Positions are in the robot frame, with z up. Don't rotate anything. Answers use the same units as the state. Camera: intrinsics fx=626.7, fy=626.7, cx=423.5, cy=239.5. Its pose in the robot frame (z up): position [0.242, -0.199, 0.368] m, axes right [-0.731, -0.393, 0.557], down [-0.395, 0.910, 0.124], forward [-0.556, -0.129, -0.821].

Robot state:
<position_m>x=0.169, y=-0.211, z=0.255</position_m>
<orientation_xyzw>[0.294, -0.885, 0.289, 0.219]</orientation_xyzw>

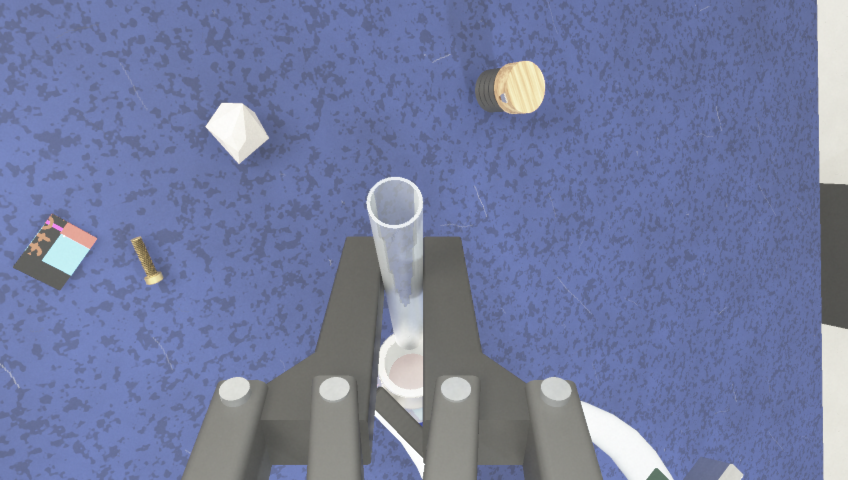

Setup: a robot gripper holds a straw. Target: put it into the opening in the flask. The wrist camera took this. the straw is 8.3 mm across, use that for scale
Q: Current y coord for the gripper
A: -0.211

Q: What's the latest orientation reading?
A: [0.294, -0.885, 0.289, 0.219]

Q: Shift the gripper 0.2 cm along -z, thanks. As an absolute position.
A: x=0.169, y=-0.211, z=0.253
